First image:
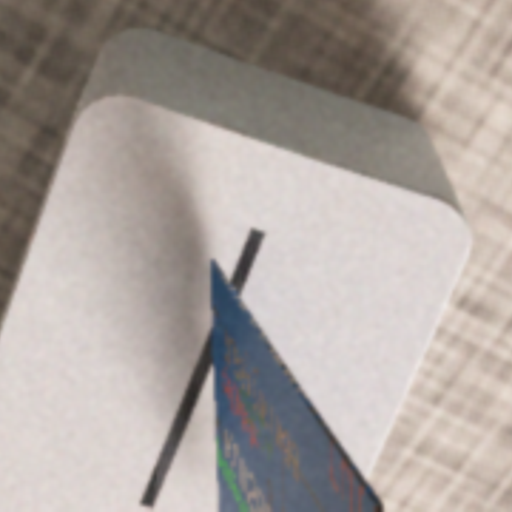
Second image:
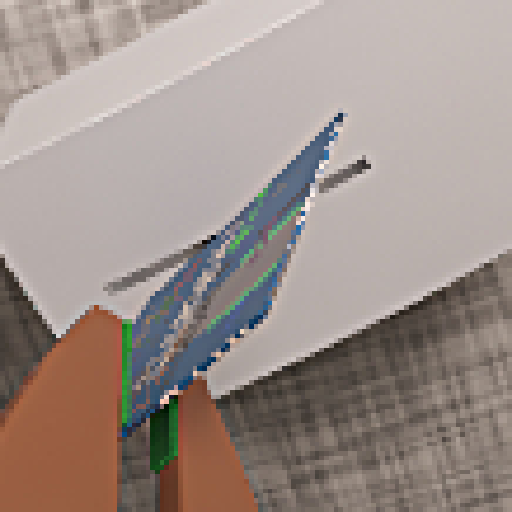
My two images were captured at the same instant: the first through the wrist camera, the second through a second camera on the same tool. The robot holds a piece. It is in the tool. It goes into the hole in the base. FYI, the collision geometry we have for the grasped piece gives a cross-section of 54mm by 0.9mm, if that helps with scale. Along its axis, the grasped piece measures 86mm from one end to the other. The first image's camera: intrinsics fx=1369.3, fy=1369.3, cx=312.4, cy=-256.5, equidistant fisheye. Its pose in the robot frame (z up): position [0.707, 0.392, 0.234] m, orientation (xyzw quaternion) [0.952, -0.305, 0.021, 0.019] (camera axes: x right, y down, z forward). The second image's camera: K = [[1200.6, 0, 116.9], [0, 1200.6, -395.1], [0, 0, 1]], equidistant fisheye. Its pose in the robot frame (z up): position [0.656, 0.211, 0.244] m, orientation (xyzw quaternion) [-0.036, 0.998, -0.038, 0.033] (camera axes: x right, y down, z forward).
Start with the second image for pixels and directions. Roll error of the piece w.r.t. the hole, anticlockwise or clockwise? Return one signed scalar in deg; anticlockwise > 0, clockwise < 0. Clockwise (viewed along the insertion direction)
20

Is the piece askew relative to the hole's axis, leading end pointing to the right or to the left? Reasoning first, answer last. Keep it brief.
Leading end at (244, 211)
50 mm back along its center line: (181, 325)
If it were straight, that would be at (256, 346)
The difference has a component of 73.4 px to the left
At about 6.96 px/mm, that's 73.4 / 6.96 = 10.5 mm
Its rear end leans asin(10.5 / 50) = 12° that way, so its leading end points to the right
=> Right

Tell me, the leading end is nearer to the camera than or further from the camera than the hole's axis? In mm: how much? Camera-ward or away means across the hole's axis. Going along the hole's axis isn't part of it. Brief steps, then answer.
The second image: leading end at (244, 211), hole at (235, 230)
The first image: leading end at (217, 414), hole at (199, 376)
Let g be the gap along the axis, d the offset away from the second image's camera, and s the offset to the right in the second image
s ≈ 1.8 mm
In the second image it looks -3.5 mm out along the axis: 0.43 g + 0.9 d - 0.01 s = -3.5
In the first image it looks 6.2 mm out along the axis: 0.47 g - 0.57 d + 0.67 s = 6.2
Solving: g = 3.8 mm, d = -5.7 mm
=> Nearer, 5.7 mm

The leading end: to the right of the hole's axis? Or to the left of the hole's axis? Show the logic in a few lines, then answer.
Leading end at (244, 211), hole at (235, 230)
Gap along the axis ≈ 3.6 mm
Pushed straight in, it lands at (243, 203)
Its miss has a component of 10.0 px to the right
Scale that way ≈ 5.39 px/mm
Offset = 10.0 / 5.39 = 1.9 mm
=> Right

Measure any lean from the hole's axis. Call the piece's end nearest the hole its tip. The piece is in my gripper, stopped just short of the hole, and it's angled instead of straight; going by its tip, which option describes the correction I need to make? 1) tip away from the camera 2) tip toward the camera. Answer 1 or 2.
2
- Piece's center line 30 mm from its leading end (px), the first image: (258, 495)
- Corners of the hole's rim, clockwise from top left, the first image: (251, 227), (266, 232), (152, 509), (138, 504)
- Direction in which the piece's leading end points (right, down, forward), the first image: [-0.26, 0.07, 0.96]
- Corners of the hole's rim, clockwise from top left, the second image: (102, 286), (365, 157), (371, 167), (109, 296)
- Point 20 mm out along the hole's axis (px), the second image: (239, 278)
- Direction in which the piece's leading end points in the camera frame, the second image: [0.28, 0.14, 0.95]
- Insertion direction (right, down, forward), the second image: [0.06, 0.08, 1.00]
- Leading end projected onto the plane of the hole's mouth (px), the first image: (217, 403)
